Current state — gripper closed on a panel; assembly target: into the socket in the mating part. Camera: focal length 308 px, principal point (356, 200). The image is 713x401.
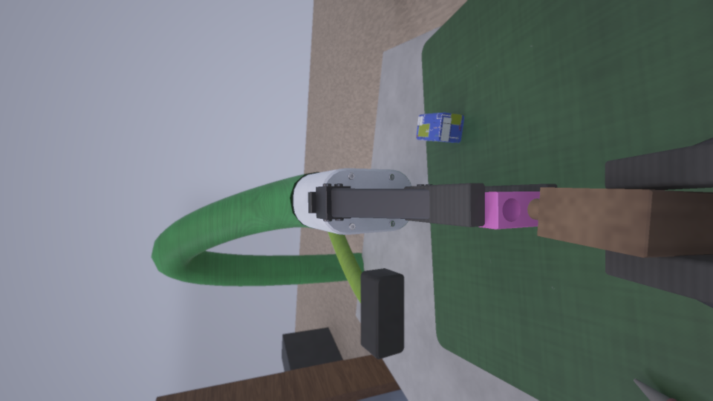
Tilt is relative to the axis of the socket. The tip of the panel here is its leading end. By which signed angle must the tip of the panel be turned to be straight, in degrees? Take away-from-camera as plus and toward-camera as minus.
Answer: -6°
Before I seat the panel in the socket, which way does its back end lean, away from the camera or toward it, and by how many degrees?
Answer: Toward the camera, by 6 degrees.
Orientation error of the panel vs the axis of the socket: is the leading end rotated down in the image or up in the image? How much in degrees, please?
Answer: up, 3°
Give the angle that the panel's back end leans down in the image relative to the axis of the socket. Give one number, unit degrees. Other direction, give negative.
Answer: 3
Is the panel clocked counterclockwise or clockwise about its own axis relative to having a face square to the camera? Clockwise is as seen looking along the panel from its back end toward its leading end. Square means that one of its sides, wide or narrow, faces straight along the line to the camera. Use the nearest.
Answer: counterclockwise
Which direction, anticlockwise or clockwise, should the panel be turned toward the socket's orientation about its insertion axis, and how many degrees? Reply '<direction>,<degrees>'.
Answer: anticlockwise,2
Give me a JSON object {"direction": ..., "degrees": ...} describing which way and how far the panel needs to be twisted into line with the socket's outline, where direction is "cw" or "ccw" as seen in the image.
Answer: {"direction": "ccw", "degrees": 2}
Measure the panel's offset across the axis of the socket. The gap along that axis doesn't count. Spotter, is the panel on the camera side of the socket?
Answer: No
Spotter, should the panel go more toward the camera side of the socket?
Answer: Yes
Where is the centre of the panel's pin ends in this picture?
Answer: (561, 209)
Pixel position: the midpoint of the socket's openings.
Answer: (535, 209)
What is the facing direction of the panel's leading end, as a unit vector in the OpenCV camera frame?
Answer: [-0.25, -0.06, 0.97]
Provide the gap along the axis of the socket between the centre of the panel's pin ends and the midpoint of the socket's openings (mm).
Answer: 6.5 mm
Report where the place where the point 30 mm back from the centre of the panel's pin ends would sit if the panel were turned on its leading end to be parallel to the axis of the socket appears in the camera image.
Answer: (669, 213)
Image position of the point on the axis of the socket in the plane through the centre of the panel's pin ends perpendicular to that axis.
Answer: (551, 209)
